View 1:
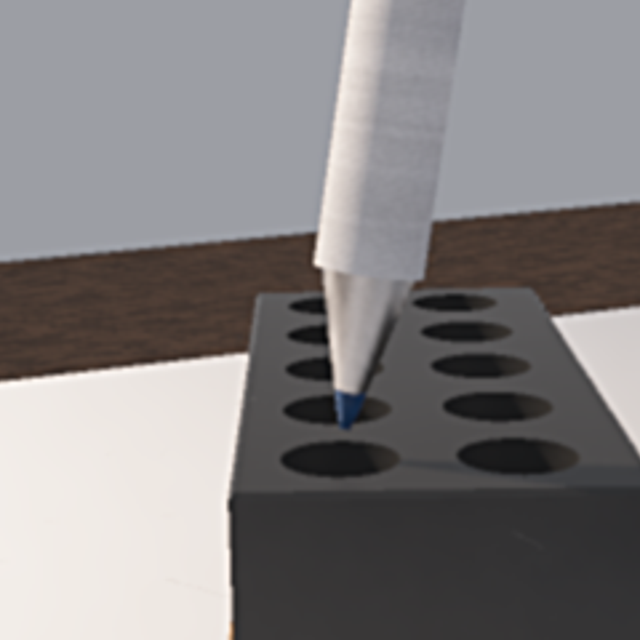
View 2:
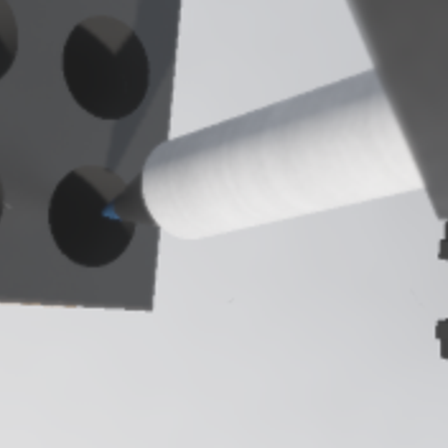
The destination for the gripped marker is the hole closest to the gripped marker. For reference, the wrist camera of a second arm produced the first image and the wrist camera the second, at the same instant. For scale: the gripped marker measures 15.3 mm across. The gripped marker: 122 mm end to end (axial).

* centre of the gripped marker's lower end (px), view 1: [345, 428]
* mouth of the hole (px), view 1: [340, 458]
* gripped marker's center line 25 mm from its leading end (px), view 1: [371, 255]
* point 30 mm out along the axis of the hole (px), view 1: [335, 251]
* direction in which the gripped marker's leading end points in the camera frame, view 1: [-0.13, 0.98, 0.12]
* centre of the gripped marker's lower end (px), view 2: [106, 211]
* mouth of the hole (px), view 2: [93, 216]
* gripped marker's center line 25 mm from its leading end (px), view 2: [194, 186]
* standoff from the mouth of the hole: 4 mm
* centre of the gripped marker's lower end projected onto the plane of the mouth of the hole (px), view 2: [92, 211]
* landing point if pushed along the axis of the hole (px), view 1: [346, 457]

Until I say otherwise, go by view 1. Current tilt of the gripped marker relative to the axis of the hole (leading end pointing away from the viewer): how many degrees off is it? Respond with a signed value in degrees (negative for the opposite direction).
-4.8

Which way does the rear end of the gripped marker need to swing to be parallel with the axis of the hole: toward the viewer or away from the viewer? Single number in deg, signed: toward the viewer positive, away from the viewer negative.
4.8

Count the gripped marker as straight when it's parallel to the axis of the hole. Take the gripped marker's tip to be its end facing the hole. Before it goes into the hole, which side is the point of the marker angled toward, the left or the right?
It's angled toward the left.

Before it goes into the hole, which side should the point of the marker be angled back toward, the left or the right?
It should be angled back toward the right.

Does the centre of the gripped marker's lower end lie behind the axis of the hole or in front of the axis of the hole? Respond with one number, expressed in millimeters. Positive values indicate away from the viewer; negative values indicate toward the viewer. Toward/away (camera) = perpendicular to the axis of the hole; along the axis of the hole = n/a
0

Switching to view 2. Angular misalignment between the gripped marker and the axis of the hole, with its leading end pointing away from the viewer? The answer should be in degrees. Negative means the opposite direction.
3.9

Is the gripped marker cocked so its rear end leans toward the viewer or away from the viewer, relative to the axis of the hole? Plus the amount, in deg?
toward, 3.9 deg
